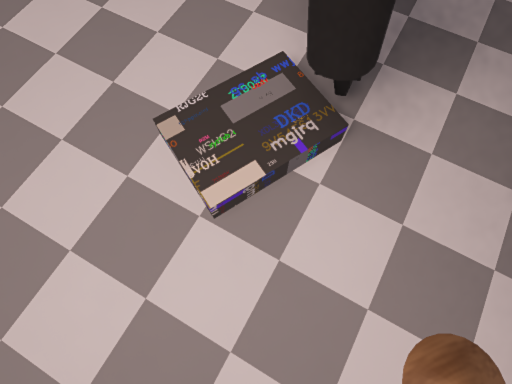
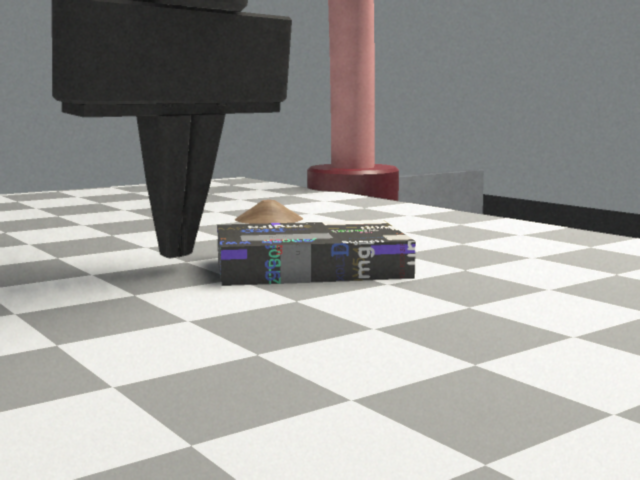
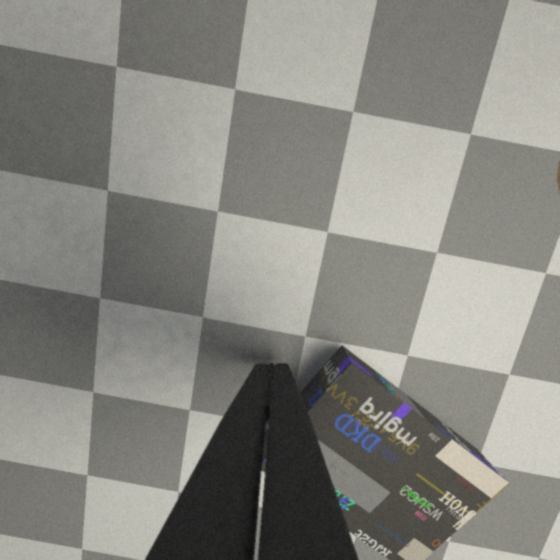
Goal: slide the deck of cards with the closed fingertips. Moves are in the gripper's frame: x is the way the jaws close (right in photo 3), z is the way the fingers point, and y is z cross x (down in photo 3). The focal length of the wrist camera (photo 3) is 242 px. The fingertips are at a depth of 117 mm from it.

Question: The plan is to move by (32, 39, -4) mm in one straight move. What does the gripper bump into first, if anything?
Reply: The deck of cards

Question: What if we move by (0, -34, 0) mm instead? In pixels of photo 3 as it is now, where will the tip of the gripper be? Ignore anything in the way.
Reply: (268, 303)

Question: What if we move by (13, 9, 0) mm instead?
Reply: (298, 384)

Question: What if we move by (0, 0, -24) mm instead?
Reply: (268, 407)

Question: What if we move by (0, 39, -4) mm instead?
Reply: (275, 439)
